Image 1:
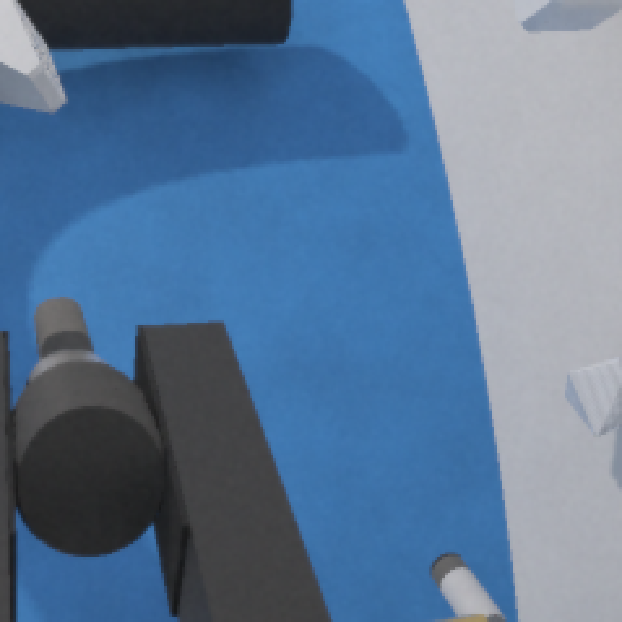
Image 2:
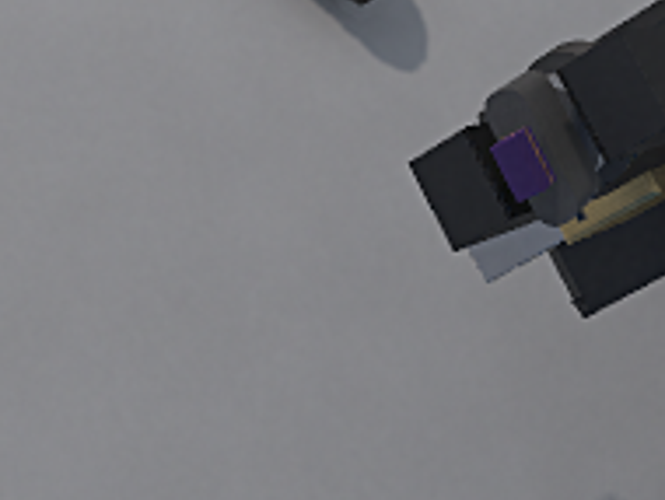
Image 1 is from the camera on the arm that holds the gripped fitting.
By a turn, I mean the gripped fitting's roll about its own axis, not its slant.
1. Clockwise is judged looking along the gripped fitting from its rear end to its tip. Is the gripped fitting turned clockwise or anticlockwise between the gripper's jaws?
Anticlockwise
